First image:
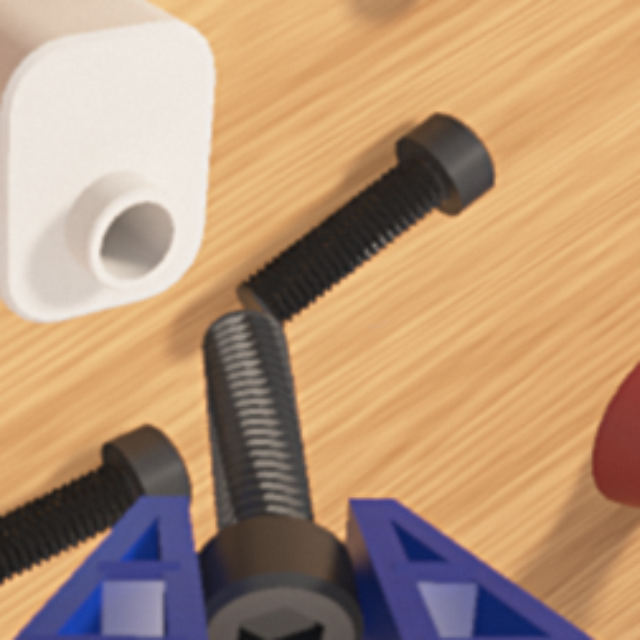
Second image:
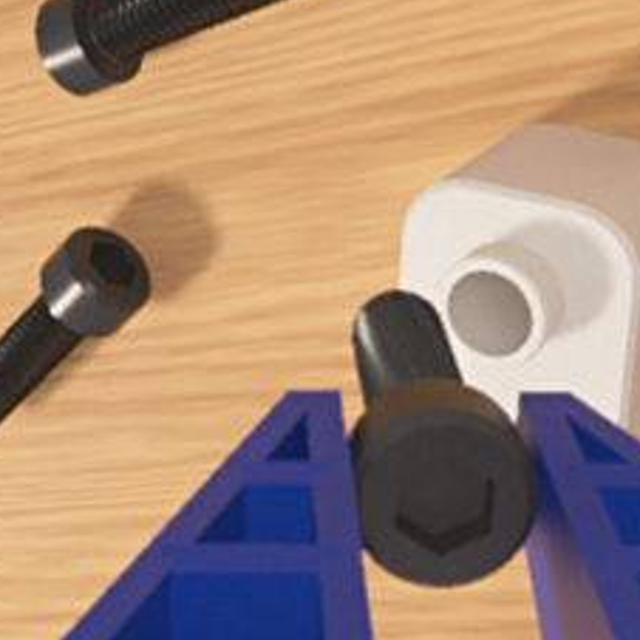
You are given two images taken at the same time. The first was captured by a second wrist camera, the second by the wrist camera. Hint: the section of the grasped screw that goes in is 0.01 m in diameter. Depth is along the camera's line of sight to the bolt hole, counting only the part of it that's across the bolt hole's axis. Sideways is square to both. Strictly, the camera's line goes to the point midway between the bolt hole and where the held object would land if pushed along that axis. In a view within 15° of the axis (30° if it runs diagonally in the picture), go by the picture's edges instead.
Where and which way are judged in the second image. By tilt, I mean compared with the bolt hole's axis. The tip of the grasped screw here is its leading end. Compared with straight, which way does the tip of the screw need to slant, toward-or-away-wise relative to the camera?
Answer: Toward the camera

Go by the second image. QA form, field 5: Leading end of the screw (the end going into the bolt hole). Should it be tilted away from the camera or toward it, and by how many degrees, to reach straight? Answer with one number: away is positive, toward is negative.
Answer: -25°

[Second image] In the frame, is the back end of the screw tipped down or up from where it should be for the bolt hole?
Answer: down

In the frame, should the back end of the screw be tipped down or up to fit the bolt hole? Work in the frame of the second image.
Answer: up

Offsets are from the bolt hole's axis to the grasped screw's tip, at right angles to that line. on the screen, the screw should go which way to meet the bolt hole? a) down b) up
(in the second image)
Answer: a

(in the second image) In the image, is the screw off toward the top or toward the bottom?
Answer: Top
